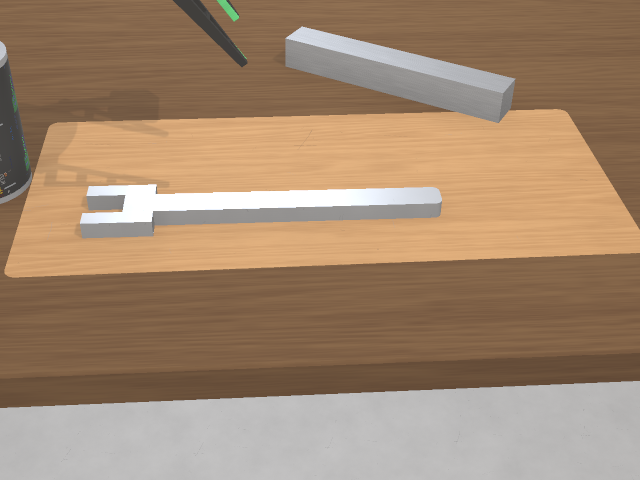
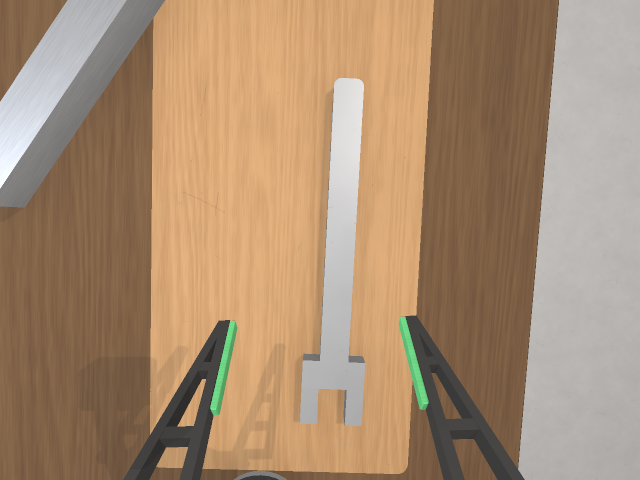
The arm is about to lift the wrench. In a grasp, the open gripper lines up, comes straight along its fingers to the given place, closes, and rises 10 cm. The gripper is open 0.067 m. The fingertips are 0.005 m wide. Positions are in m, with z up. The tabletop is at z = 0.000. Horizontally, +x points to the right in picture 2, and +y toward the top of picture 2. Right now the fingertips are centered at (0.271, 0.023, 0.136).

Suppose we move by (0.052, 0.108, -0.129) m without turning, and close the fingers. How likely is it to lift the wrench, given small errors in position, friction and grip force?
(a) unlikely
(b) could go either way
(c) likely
a
